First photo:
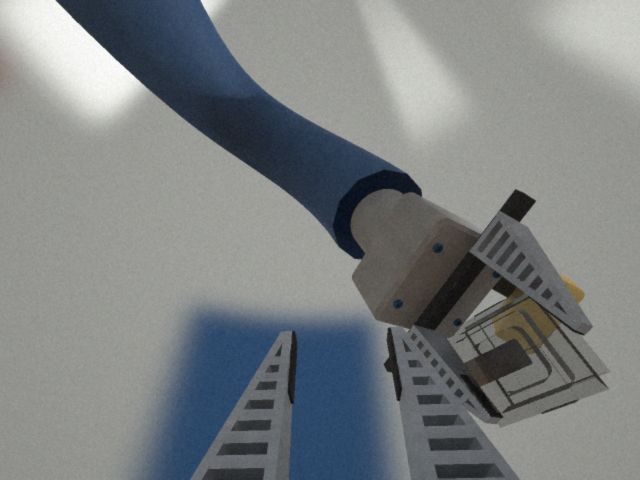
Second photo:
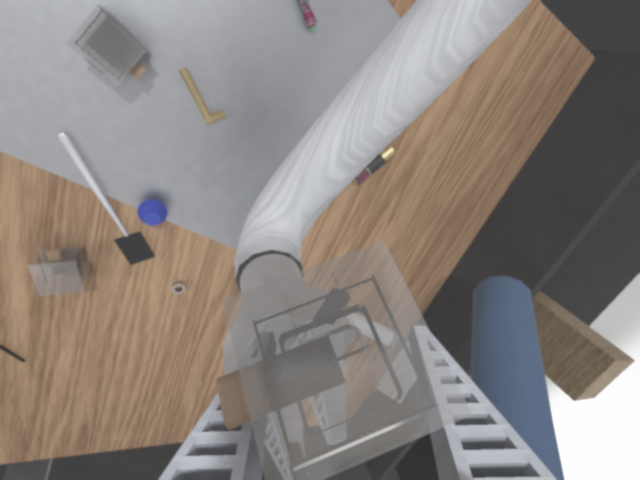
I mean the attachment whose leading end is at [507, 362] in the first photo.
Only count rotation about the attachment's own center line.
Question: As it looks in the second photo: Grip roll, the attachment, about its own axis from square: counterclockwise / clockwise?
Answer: counterclockwise
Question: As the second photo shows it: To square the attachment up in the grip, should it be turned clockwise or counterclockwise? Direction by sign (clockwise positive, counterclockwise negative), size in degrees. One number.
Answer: 19
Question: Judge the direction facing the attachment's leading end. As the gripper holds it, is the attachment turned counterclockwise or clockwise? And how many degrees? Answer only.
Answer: clockwise, 19°
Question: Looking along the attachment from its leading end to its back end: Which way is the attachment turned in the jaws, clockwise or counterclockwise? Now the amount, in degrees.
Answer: clockwise, 19°
